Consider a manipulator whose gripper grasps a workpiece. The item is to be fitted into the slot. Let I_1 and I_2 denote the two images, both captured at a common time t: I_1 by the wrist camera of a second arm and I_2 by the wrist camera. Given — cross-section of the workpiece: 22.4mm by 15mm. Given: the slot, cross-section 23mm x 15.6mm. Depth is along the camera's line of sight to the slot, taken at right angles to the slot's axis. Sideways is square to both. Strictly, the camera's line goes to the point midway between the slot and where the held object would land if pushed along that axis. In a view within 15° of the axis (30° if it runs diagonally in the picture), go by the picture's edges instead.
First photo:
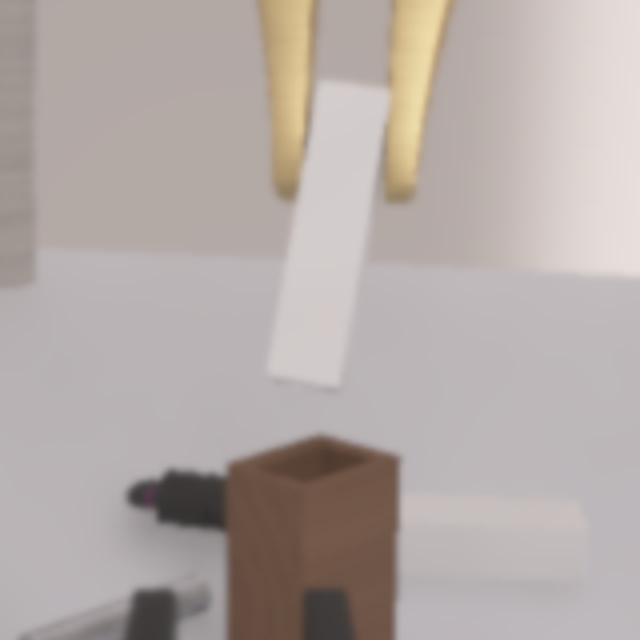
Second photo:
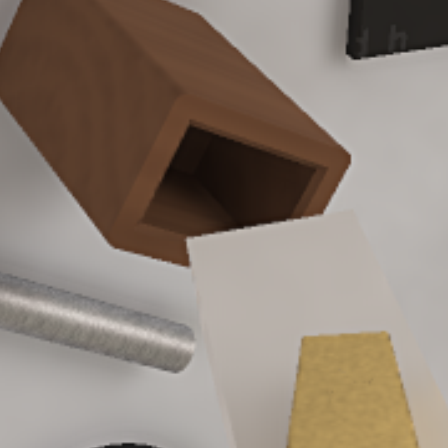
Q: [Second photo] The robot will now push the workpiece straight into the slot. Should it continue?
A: Not yet. Tilt the workpiece's rear end 11° to the right and 15° away from the viewer, pivoting on its leading end. Roll it 36° clockwise, as seen from its rear end. Shift the workpiece 2.3 mm to the right and 1.1 mm toward the viewer. Then slide it straight in.
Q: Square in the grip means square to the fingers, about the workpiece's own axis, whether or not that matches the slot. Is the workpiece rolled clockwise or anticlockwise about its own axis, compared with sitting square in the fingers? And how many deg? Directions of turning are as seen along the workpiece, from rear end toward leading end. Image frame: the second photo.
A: anticlockwise, 1°
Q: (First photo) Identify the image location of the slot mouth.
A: (313, 460)
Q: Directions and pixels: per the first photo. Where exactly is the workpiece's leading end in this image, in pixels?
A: (305, 386)
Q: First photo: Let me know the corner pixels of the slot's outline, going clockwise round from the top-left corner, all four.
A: (250, 464), (321, 441), (376, 456), (305, 481)
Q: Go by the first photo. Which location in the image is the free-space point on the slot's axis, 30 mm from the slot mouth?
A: (315, 323)
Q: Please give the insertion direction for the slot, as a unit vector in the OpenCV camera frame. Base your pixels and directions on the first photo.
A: [0.00, 0.98, 0.21]
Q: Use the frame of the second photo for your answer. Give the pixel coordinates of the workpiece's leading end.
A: (275, 270)
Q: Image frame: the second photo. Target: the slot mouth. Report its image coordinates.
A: (233, 198)
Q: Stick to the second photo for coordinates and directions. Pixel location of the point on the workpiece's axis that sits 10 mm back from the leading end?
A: (288, 305)
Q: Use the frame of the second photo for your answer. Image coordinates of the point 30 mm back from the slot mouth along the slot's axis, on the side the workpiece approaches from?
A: (334, 309)
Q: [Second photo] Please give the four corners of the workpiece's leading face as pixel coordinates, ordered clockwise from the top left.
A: (192, 240), (345, 213), (354, 298), (207, 325)
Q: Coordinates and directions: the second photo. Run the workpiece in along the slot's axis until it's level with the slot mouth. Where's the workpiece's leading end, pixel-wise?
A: (225, 214)
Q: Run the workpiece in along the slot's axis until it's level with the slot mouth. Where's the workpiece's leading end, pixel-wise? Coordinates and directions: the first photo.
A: (304, 457)
